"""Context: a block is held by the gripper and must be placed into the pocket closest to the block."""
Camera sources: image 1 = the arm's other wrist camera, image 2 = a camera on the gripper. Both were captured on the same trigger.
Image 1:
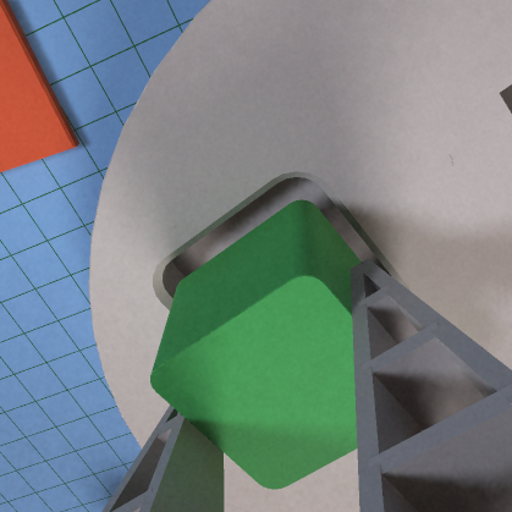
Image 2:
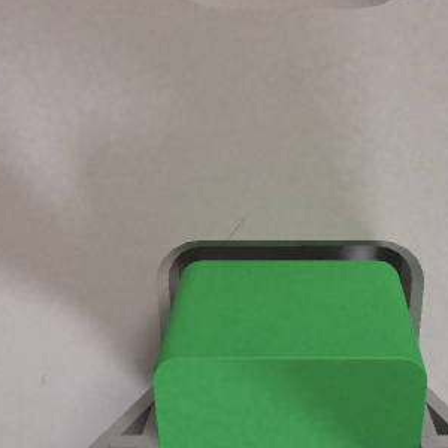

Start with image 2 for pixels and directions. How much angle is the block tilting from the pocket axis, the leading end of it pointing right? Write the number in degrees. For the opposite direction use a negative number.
0
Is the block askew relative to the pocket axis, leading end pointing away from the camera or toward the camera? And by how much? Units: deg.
0°
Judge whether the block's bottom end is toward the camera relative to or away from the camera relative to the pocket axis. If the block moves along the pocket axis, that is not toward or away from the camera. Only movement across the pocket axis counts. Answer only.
toward
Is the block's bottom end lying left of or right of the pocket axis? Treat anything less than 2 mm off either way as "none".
none
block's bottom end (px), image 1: (288, 301)
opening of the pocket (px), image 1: (284, 295)
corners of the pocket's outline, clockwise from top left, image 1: (148, 280), (303, 167), (416, 309), (268, 398)
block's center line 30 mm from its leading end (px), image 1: (288, 383)
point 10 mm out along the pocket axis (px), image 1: (284, 318)
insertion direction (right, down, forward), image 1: [0.00, -0.48, 0.87]
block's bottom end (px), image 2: (289, 354)
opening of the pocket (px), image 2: (290, 357)
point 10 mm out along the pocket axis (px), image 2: (290, 386)
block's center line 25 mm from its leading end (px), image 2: (289, 434)
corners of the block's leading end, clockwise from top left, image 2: (178, 260), (400, 260), (386, 437), (192, 437)
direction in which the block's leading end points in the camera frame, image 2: [0.00, -0.49, 0.87]
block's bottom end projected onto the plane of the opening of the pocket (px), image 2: (289, 351)
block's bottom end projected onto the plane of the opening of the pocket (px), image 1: (288, 298)
